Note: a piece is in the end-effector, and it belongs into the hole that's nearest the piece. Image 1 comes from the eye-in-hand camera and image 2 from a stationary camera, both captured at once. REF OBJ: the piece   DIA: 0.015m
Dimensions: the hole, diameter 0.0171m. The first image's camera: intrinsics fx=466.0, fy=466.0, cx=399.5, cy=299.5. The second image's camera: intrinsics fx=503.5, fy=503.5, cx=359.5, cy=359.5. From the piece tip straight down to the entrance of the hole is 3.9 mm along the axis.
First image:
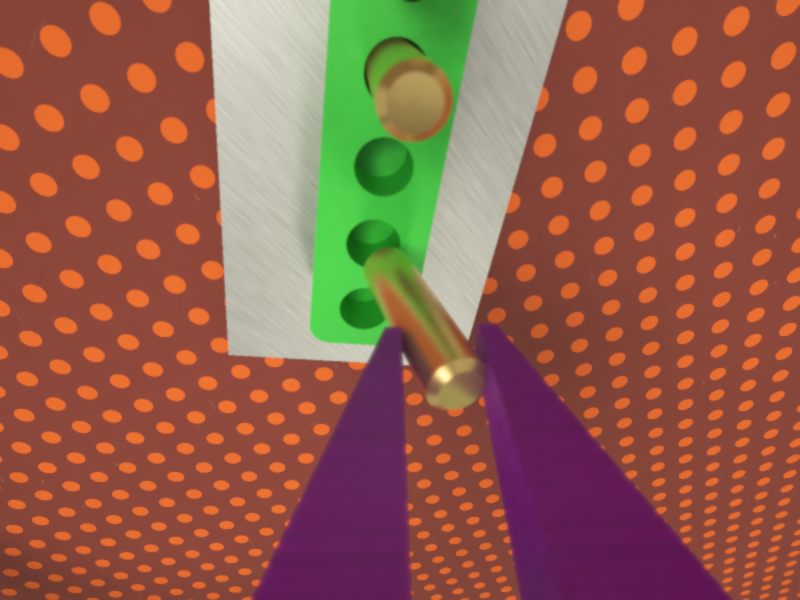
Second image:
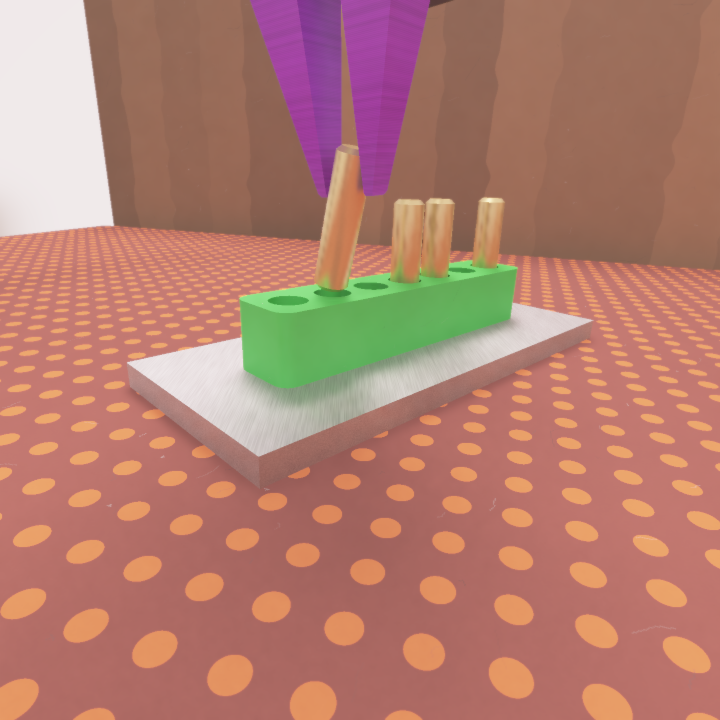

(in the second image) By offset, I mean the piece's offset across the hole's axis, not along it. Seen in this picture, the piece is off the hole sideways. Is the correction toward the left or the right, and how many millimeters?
Toward the right, 1 mm
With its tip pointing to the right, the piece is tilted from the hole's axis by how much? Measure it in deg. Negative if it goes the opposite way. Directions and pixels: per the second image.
-9
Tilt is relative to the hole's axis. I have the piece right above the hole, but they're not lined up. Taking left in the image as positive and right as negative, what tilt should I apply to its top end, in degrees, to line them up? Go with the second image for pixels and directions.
9°
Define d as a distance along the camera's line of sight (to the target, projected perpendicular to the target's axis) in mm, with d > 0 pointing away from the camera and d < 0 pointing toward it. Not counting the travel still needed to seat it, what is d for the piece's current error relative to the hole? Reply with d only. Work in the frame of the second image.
-6
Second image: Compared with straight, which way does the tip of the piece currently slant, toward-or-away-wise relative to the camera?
Away from the camera
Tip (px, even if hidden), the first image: (384, 265)
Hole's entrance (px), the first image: (373, 244)
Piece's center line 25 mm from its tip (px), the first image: (411, 309)
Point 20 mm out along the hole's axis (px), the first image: (376, 277)
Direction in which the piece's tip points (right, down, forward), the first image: [-0.31, -0.53, 0.79]
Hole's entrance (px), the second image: (332, 292)
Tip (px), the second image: (330, 287)
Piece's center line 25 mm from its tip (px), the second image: (340, 230)
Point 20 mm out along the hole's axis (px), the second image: (333, 247)
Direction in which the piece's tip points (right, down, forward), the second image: [-0.20, 0.86, 0.47]
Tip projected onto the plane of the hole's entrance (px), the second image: (330, 295)
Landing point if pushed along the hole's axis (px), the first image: (384, 260)
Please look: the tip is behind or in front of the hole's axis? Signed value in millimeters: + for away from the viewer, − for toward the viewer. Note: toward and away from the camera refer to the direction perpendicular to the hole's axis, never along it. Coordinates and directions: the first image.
6
